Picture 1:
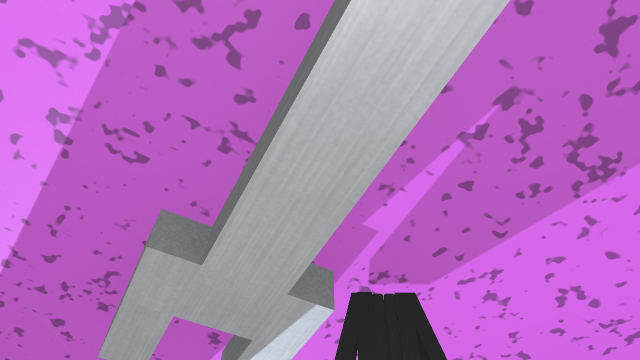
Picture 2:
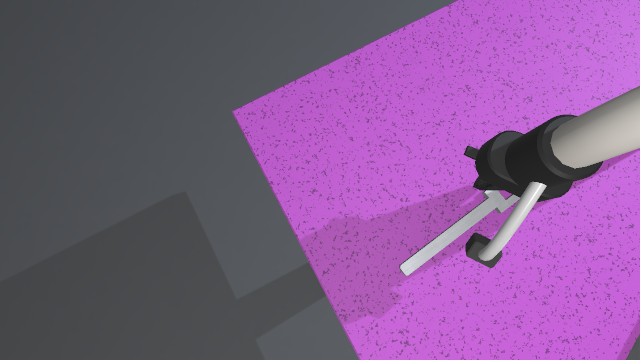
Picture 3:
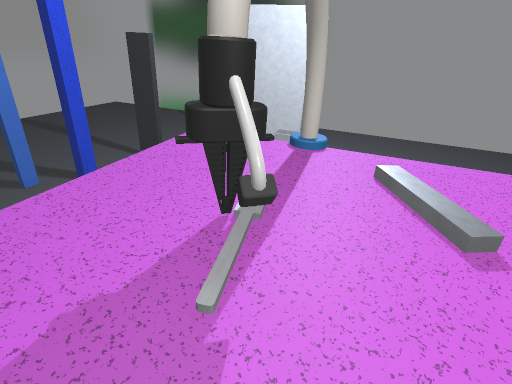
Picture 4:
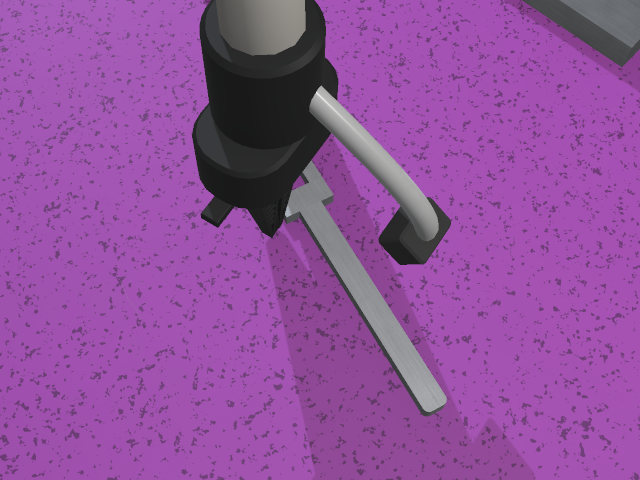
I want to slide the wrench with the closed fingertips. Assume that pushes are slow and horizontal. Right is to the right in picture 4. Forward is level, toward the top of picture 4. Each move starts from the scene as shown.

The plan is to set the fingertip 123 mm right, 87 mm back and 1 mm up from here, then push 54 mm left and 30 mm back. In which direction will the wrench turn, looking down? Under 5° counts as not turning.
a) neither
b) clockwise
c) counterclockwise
b

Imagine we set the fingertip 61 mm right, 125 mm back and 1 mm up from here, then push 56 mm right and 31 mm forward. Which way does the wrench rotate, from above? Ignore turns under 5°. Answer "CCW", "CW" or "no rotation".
CCW

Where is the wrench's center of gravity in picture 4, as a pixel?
(348, 270)

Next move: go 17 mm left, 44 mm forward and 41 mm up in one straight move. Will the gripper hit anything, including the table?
No

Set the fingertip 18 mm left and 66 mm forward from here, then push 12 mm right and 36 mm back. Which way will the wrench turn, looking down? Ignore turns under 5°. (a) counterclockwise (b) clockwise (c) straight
c

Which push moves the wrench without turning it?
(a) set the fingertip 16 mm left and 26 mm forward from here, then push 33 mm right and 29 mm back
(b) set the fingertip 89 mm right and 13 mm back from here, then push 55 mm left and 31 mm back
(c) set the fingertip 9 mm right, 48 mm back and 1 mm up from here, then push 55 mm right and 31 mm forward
(a)

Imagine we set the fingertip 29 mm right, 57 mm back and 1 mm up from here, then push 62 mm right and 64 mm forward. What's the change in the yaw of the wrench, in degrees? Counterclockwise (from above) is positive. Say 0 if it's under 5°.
36

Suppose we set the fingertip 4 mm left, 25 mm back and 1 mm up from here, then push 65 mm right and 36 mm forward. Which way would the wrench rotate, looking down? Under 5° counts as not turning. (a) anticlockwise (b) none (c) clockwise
c

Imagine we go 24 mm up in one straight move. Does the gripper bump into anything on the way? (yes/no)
no

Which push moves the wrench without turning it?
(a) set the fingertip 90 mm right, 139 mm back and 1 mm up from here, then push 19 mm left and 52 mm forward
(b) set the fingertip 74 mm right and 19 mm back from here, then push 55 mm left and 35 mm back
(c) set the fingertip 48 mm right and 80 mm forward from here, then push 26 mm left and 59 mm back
(a)

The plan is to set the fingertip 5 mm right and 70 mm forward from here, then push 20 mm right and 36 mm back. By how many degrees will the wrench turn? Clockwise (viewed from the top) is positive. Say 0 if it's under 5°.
0

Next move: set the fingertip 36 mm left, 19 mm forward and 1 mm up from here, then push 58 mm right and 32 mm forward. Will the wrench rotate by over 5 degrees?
Yes

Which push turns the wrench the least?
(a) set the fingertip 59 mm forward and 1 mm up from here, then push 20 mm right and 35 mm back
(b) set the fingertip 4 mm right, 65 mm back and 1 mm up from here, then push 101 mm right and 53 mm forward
(a)

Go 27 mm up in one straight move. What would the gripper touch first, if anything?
Nothing
